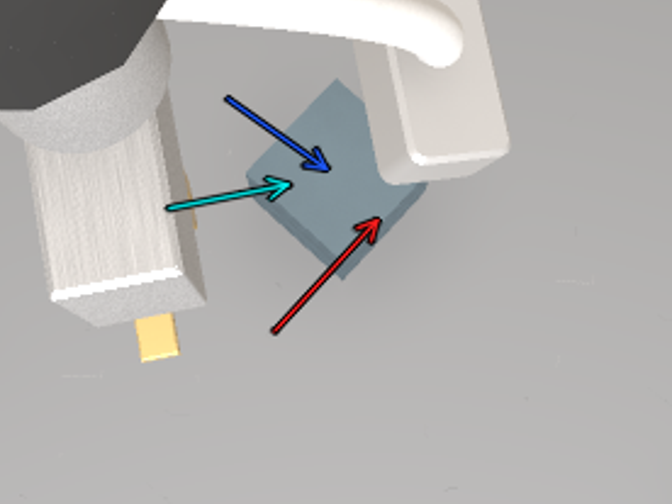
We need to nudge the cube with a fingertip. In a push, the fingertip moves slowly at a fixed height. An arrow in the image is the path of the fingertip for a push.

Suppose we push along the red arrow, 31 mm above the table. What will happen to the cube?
It slides, and turns counterclockwise by about 40° (seen from above).
